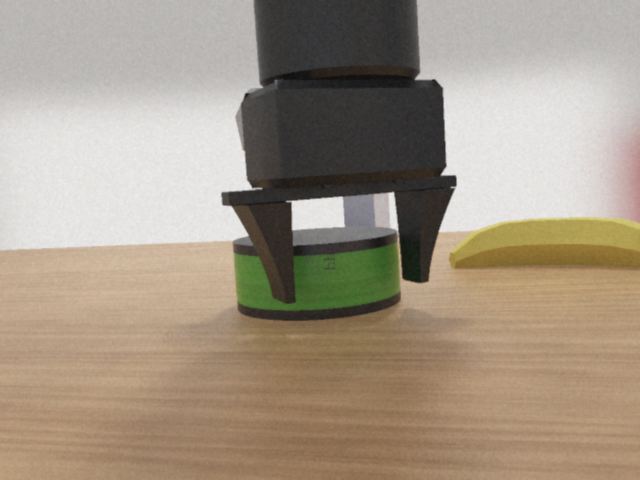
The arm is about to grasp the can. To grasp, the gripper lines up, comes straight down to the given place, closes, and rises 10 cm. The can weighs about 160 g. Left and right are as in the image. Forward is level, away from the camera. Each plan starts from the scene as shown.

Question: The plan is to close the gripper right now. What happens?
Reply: It slips out as the fingers close.

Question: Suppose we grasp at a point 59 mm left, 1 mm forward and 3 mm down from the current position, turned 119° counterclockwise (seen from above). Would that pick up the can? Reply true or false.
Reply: false
